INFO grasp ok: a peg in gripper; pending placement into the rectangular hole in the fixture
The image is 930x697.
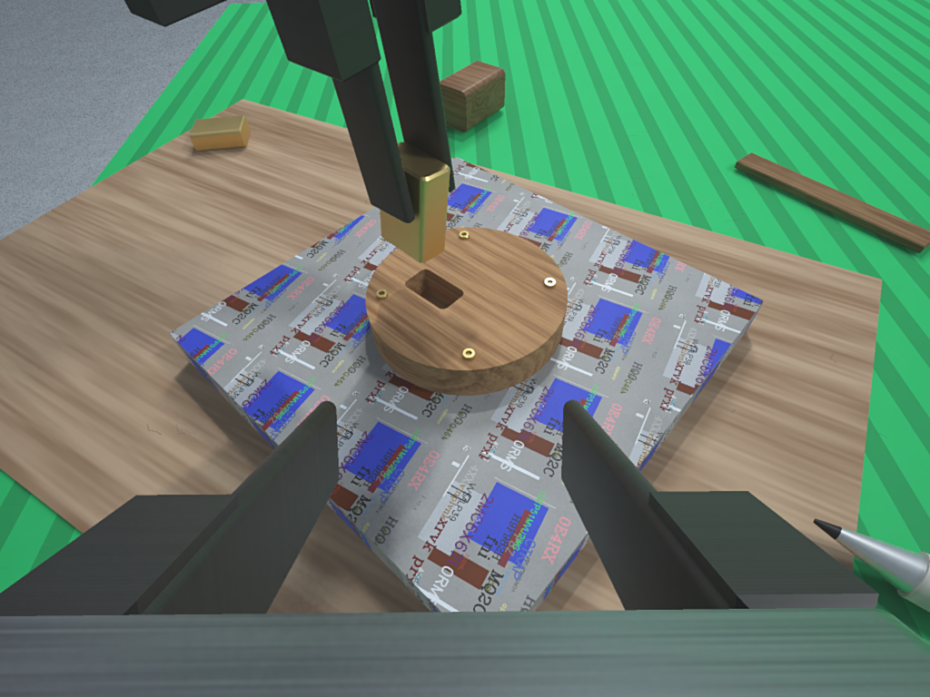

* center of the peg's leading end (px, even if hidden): (412, 243)
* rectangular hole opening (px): (433, 288)
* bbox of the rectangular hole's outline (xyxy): [402, 267, 466, 311]
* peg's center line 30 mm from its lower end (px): (413, 180)
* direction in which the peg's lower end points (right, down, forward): [-0.08, 0.67, 0.74]
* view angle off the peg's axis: 53°
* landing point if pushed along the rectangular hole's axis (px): (418, 289)
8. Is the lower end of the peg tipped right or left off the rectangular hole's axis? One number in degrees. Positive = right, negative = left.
-7
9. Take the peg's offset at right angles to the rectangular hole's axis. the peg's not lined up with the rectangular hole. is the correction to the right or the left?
to the right
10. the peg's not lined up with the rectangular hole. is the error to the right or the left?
to the left
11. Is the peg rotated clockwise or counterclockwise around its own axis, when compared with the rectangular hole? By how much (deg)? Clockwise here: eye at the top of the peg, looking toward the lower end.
0°
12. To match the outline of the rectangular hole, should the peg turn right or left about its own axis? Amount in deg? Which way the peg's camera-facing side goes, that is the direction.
0°
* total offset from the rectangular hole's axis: 7.1 mm
